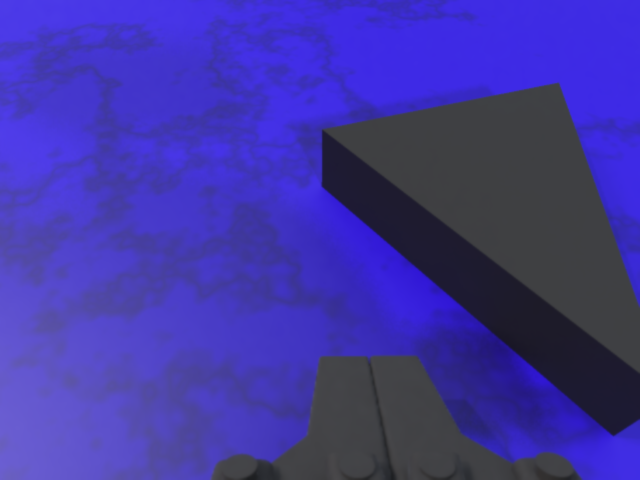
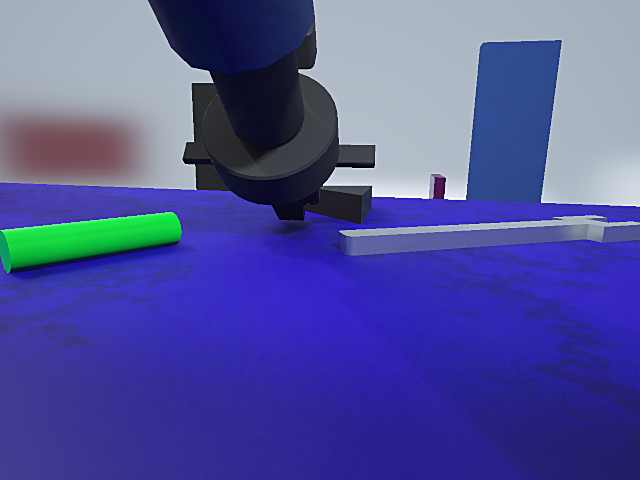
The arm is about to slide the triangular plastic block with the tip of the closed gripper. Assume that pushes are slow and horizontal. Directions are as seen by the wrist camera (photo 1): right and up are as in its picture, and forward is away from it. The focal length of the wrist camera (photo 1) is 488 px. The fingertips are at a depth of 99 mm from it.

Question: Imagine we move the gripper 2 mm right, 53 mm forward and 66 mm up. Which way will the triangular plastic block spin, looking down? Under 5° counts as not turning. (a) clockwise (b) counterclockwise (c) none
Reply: a

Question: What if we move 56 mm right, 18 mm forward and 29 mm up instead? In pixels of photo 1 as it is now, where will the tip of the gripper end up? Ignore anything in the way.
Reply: (592, 258)

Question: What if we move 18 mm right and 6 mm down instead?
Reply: (454, 433)
